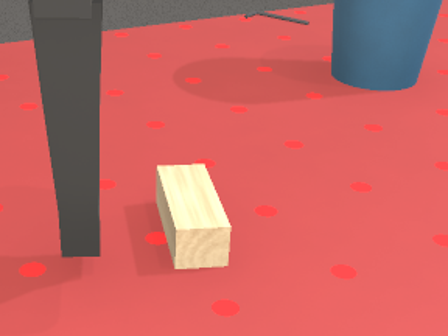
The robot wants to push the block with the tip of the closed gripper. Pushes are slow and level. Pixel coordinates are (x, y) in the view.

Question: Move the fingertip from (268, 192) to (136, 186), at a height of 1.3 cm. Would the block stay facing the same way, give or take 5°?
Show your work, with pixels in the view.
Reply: In the view, it goes mostly left.
The center of mass is at (190, 213). Projected to the push's height, it's at (190, 203).
The push's line passes above the center of mass.
Pushing left, above the center of mass, turns it counterclockwise.
Answer: No
